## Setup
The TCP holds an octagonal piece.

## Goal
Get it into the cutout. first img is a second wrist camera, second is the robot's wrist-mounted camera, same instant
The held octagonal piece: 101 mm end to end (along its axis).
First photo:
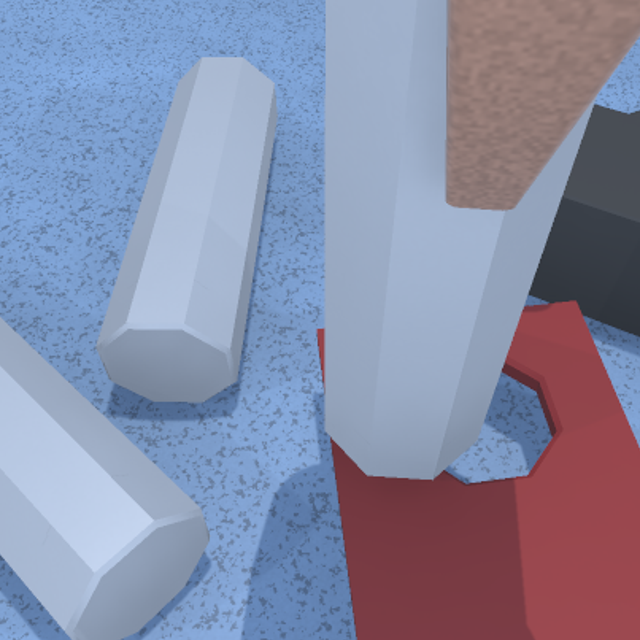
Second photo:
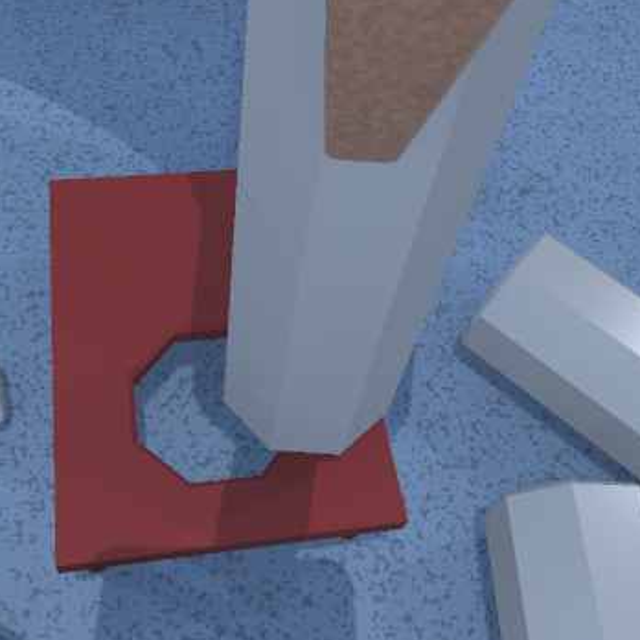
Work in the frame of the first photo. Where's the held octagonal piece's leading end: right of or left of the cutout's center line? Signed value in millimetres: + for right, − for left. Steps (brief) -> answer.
Lower end at x=401, y=410, cutout at x=479, y=411
Gap along the axis ≈ 4.4 mm
Pushed straight in, it lands at x=400, y=422
Its miss has a component of 76.1 px left
Scale that way ≈ 5.1 px/mm
Offset = 76.1 / 5.1 = 14.9 mm
Answer: -14.9
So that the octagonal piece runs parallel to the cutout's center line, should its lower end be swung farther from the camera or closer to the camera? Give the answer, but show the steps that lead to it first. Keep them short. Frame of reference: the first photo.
Lower end at x=401, y=410
50 mm back along its center line: x=429, y=236
If it were straight, that would be at x=415, y=218
The difference has a component of 14.9 px closer to the camera
At about 4.9 px/mm, that's 14.9 / 4.9 = 3.0 mm
Its back end leans asin(3.0 / 50) = 3° that way, so its lower end points farther from the camera
Answer: Closer
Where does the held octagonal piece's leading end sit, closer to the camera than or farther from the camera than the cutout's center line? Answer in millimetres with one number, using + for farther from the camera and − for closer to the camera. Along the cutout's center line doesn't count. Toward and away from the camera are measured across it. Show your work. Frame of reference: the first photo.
The first photo: lower end at x=401, y=410, cutout at x=479, y=411
The second photo: lower end at x=305, y=379, cutout at x=215, y=399
Let g be the gap along the axis, d the offset away from the first photo's camera, and s the offset to the right in the first photo
s ≈ -14.9 mm
In the first photo it looks -3.1 mm out along the axis: 0.55 g + 0.83 d + 0.07 s = -3.1
In the second photo it looks 5.5 mm out along the axis: 0.4 g - 0.91 d + 0.07 s = 5.5
Solving: g = 4.3 mm, d = -5.3 mm
Answer: -5.3
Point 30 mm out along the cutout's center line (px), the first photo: x=499, y=315
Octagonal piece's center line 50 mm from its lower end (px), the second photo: x=345, y=193
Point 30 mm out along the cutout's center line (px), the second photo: x=227, y=318
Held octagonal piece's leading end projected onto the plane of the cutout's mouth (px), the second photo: x=301, y=389
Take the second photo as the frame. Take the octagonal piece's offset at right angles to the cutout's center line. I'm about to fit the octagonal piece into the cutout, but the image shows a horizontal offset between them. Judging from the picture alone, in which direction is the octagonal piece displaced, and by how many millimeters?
Right, 14.7 mm.
